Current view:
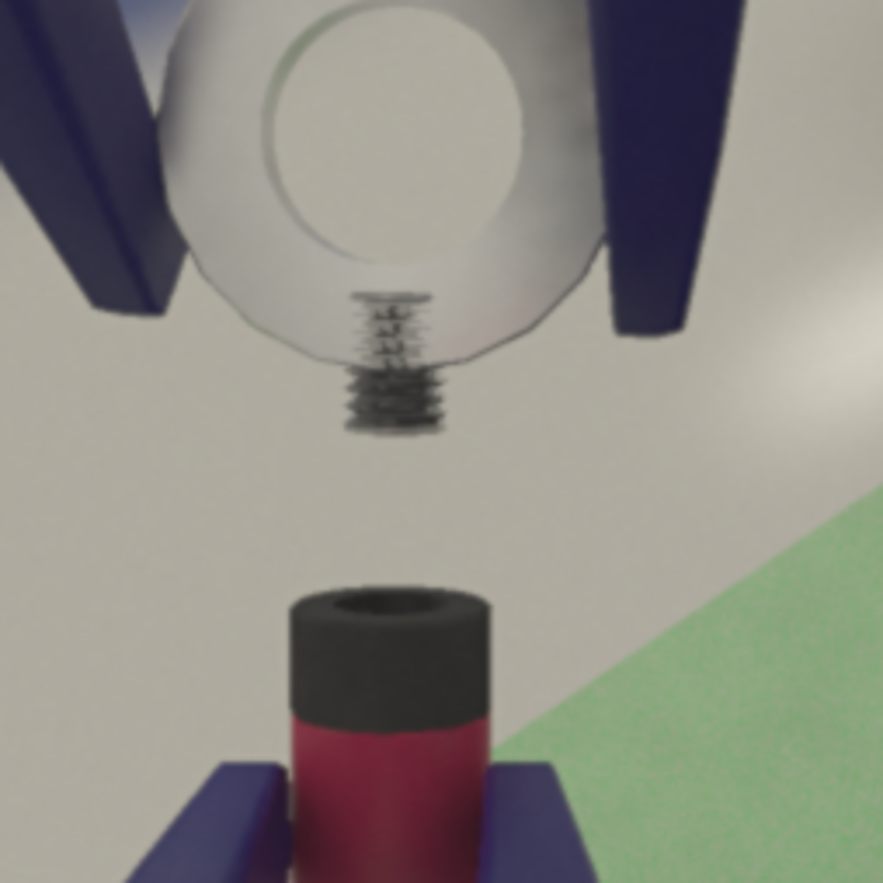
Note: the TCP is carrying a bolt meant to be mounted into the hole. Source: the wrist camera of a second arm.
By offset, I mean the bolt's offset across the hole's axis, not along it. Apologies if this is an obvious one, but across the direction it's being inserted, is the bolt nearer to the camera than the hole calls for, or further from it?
nearer

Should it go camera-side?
No.

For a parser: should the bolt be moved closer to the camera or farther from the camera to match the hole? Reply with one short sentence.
It should be moved farther from the camera.
